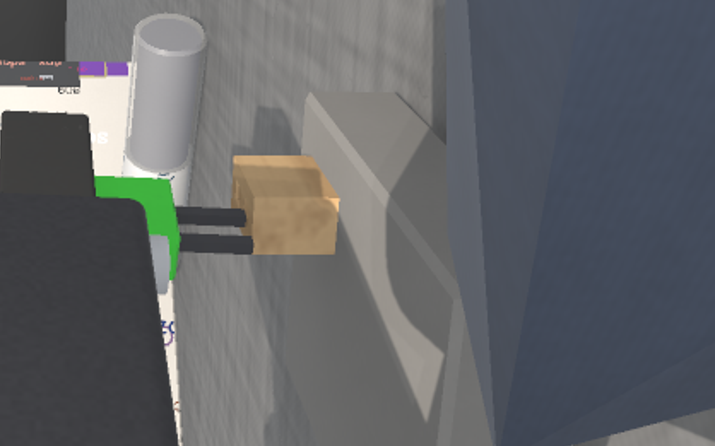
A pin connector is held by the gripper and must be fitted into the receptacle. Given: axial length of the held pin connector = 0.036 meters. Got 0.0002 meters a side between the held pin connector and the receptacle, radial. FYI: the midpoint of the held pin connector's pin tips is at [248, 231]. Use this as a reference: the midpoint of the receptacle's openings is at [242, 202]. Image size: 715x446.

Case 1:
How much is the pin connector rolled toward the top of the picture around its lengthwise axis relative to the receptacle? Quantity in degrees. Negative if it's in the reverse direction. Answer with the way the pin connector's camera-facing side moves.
-11
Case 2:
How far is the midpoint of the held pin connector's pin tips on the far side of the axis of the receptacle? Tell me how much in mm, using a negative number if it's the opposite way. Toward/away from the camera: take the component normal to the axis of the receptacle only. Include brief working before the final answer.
Tip at [248, 231], receptacle at [242, 202]
Gap along the axis ≈ 0.2 mm
Pushed straight in, it lands at [250, 231]
Its miss has a component of 7.4 px to the near side
Scale that way ≈ 1.75 px/mm
Offset = 7.4 / 1.75 = 4.2 mm
Answer: -4.2
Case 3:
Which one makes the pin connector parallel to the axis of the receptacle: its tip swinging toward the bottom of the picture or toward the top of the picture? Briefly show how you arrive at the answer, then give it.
Tip at [248, 231]
10 mm back along its center line: [163, 227]
If it were straight, that would be at [163, 231]
The difference has a component of 3.3 px toward the top of the picture
At about 8.73 px/mm, that's 3.3 / 8.73 = 0.4 mm
Its tail end leans asin(0.4 / 10) = 2° that way, so its tip points toward the bottom of the picture
Answer: up
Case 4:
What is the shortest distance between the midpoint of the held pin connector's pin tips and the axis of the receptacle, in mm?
5.4 mm
